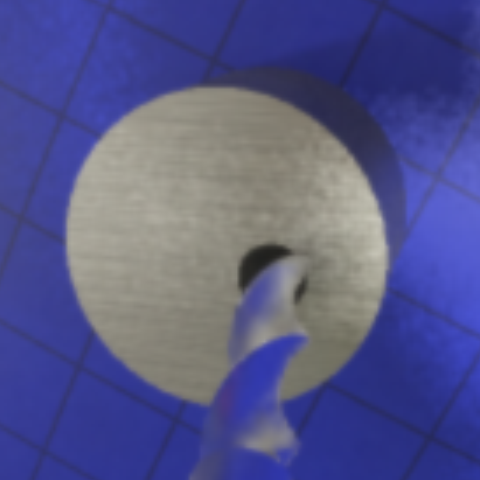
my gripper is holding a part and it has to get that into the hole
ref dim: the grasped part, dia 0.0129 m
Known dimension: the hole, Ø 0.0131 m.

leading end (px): [280, 277]
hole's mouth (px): [272, 278]
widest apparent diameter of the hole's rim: 72 px
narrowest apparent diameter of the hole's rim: 66 px
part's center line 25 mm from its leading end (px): [269, 337]
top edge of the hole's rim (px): [271, 243]
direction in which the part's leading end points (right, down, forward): [0.00, -0.35, 0.94]
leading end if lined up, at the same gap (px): [268, 283]
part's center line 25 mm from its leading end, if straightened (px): [248, 323]
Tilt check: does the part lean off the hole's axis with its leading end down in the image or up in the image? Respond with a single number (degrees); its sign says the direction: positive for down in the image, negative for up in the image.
-5
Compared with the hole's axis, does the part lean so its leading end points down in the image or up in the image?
up
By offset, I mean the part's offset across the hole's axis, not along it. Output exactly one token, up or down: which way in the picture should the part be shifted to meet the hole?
down
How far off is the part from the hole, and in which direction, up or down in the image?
1.2 mm up
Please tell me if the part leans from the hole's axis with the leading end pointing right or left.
left
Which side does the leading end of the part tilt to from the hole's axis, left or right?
left
